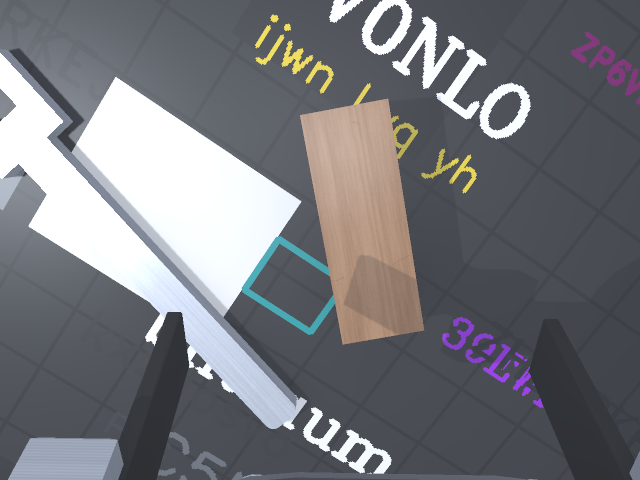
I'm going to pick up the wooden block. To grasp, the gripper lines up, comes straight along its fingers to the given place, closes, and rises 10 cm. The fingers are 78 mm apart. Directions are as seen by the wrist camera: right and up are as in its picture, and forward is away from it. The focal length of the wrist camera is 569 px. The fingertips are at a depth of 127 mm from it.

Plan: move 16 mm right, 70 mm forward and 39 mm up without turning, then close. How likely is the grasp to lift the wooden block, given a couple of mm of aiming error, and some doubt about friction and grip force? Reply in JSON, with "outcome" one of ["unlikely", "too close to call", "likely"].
{"outcome": "likely"}

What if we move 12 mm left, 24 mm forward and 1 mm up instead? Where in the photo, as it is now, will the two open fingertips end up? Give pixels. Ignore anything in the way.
(161, 320) and (455, 326)

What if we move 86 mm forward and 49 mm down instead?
(240, 430) and (448, 433)
